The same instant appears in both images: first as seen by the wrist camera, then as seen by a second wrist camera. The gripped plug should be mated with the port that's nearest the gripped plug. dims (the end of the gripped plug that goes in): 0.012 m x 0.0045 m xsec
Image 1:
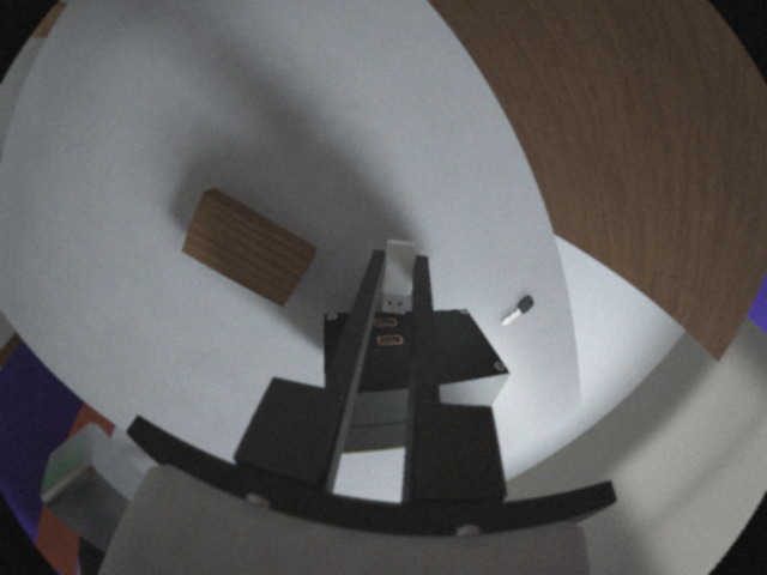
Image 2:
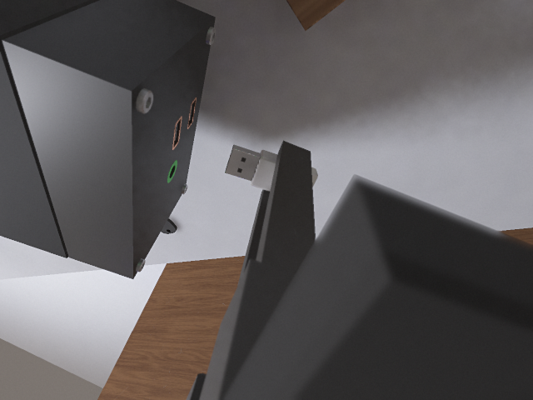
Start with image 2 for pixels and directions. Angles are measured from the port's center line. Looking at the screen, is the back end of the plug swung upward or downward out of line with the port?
upward
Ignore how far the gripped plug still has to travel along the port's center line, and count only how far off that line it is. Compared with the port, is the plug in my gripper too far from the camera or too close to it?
It's too close to the camera.
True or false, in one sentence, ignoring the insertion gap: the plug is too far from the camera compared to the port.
False, it is not too far from the camera.
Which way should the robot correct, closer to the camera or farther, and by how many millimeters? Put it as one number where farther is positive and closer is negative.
+4.2 mm
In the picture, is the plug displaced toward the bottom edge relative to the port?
Yes
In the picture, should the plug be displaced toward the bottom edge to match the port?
No
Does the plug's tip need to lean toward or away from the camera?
It needs to lean away from the camera.
